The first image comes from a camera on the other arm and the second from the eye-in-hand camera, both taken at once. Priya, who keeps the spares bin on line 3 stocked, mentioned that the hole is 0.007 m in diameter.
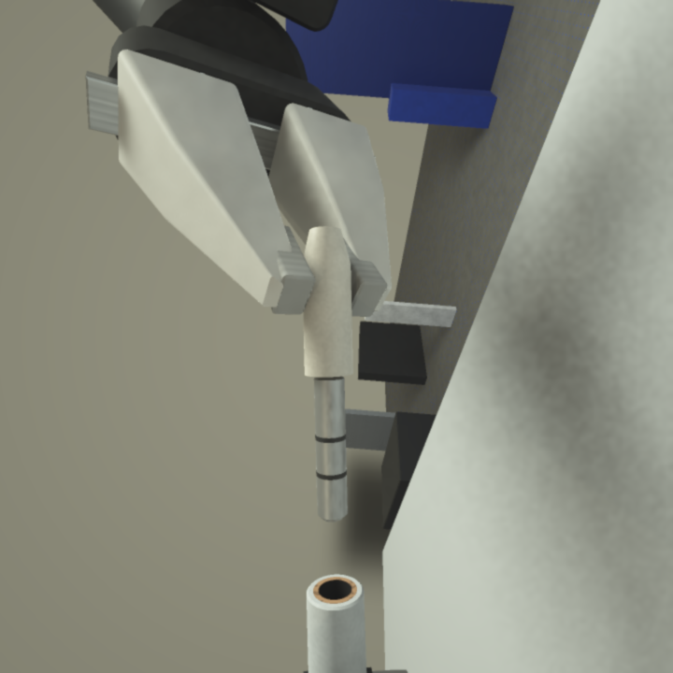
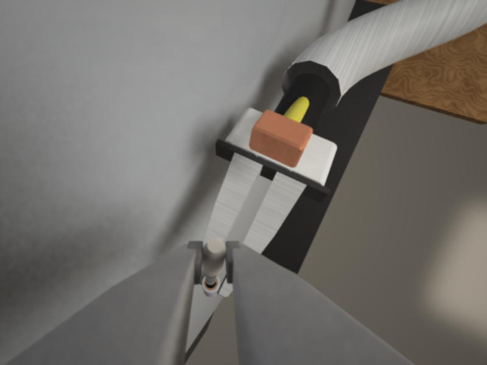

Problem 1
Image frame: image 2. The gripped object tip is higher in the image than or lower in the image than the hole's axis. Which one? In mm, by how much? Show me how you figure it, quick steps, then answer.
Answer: Leading end at (210, 279), hole at (210, 282)
Gap along the axis ≈ 14.6 mm
Pushed straight in, it lands at (210, 283)
Its miss has a component of 0.2 px down in the image
Scale that way ≈ 1.66 px/mm
Offset = 0.2 / 1.66 = 0.1 mm
So: Lower, 0.1 mm
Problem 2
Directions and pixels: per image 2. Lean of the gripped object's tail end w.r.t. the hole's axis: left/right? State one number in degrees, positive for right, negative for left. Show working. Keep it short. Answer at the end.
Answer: Leading end at (210, 279)
50 mm back along its center line: (214, 252)
If it were straight, that would be at (209, 262)
The difference has a component of 3.9 px right
At about 2.35 px/mm, that's 3.9 / 2.35 = 1.7 mm
Its tail end leans asin(1.7 / 50) = 2° that way, so its leading end points left
So: 2
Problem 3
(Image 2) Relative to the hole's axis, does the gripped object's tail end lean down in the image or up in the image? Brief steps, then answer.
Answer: Leading end at (210, 279)
50 mm back along its center line: (214, 252)
If it were straight, that would be at (209, 262)
The difference has a component of 9.7 px up in the image
At about 2.4 px/mm, that's 9.7 / 2.4 = 4.0 mm
Its tail end leans asin(4.0 / 50) = 5° that way, so its leading end points down in the image
So: Up
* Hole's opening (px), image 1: (335, 589)
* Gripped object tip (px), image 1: (332, 516)
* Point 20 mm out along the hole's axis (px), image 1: (332, 490)
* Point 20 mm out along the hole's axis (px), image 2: (210, 278)
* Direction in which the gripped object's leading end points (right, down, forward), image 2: [-0.14, 0.58, 0.80]
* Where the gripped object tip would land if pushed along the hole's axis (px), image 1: (334, 589)
